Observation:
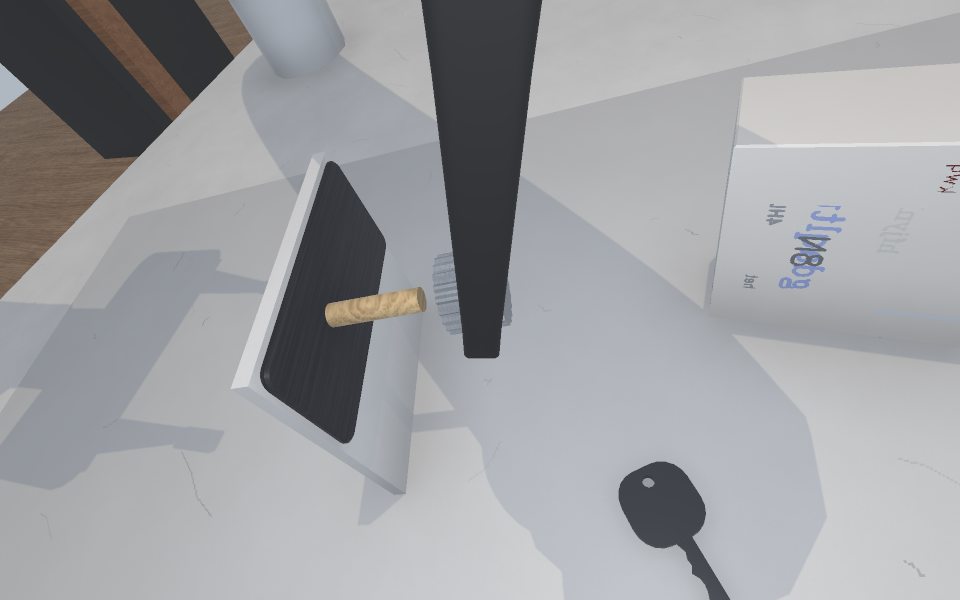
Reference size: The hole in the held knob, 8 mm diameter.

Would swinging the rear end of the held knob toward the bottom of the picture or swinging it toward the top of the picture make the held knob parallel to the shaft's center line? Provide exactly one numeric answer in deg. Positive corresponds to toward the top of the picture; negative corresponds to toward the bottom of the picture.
-0.3

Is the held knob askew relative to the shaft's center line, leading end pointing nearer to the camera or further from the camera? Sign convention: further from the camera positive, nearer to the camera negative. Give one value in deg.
-0.5
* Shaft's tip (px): (421, 299)
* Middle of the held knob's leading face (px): (446, 294)
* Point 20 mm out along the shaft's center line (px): (485, 288)
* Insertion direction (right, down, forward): [-0.96, 0.16, 0.23]
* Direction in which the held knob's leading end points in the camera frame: [-0.96, 0.17, 0.22]
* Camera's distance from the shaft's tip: 14.5 cm
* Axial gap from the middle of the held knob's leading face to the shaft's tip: 7.5 mm
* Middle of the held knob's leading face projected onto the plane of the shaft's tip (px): (423, 298)
